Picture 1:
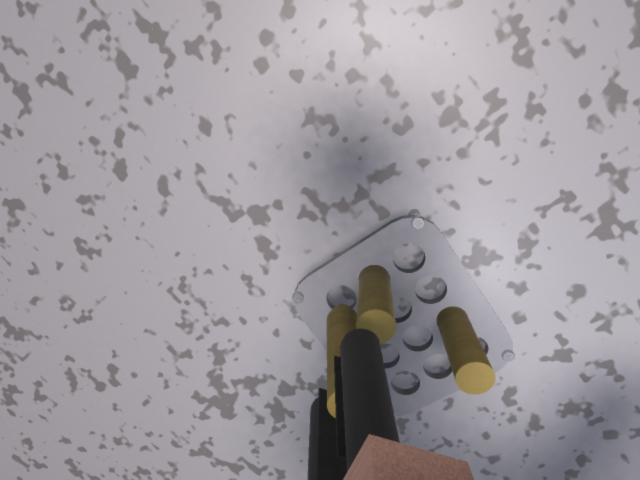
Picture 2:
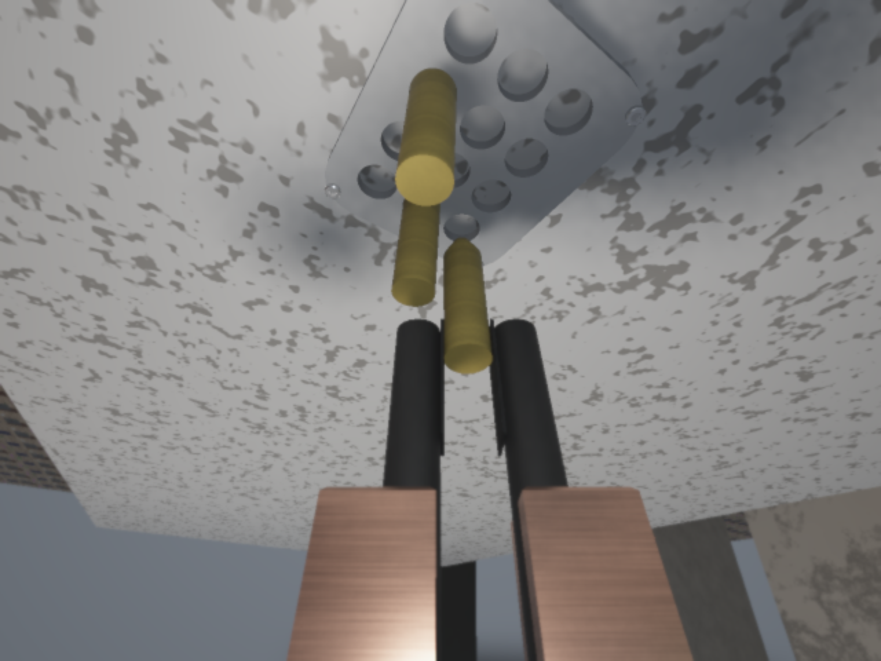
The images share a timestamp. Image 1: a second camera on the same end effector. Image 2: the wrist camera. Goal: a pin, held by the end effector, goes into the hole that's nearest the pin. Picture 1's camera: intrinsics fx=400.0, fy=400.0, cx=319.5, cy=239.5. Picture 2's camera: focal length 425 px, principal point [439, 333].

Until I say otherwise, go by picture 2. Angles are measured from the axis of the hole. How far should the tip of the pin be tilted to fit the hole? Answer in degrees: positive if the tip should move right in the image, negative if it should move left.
+2°

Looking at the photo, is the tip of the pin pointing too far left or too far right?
It's pointing too far left.

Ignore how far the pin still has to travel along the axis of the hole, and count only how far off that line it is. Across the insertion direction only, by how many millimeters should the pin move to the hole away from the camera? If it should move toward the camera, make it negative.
+1 mm

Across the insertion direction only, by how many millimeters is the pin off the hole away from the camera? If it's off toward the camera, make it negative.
-1 mm

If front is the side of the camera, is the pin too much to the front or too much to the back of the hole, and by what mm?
Too much to the front, 1 mm.

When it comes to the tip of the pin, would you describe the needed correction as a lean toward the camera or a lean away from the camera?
Toward

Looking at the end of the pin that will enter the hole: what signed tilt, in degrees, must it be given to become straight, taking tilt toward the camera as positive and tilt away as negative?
7°
